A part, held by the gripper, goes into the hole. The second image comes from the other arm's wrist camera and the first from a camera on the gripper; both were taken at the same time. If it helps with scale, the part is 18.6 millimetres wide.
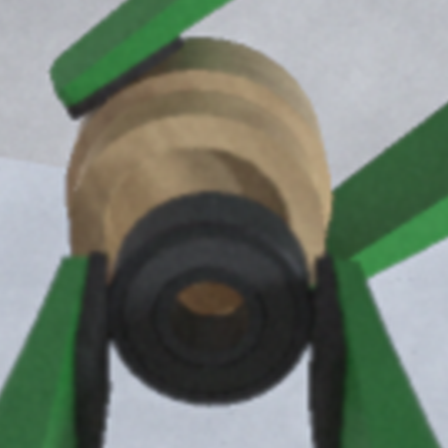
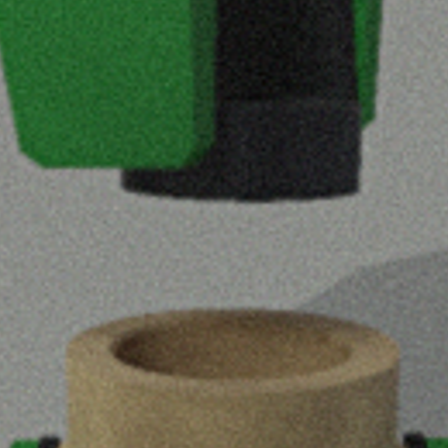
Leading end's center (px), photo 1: (211, 281)
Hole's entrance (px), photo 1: (196, 235)
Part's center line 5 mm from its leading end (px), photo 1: (209, 308)
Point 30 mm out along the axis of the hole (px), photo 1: (189, 399)
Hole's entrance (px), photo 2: (232, 345)
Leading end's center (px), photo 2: (240, 187)
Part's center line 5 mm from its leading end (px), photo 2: (241, 123)
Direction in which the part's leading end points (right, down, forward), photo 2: [-0.01, 0.99, 0.13]
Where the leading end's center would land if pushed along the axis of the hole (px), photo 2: (239, 353)
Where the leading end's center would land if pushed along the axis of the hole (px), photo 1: (212, 220)
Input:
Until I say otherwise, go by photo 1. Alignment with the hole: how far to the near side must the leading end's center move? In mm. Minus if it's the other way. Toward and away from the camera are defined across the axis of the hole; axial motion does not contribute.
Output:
-1.8
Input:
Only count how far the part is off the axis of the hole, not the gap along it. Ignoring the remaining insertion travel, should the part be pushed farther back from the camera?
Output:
Yes.
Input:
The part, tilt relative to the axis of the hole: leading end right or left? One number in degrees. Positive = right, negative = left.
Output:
1
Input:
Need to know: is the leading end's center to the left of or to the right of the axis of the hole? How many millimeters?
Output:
Right, 1.6 mm
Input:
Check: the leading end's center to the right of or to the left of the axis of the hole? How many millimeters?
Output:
Right, 1.6 mm
